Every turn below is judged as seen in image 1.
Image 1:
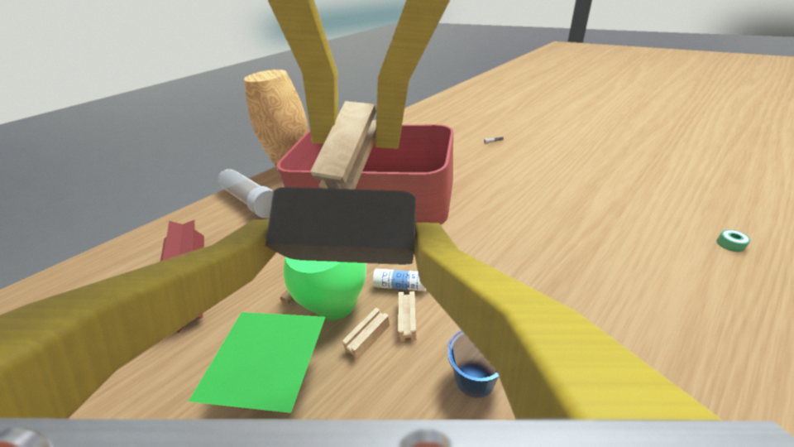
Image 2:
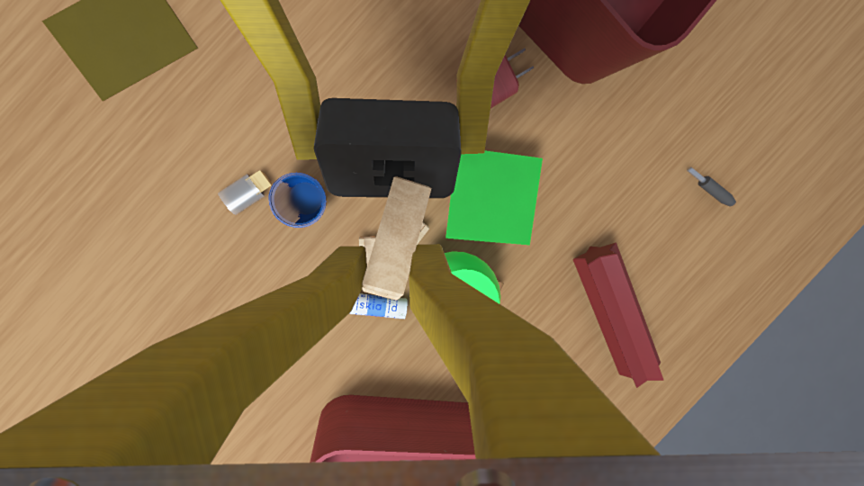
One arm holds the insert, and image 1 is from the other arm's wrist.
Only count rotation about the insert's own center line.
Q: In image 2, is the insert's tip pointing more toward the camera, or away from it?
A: away
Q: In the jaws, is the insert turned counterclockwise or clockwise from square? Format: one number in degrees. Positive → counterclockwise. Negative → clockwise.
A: 12
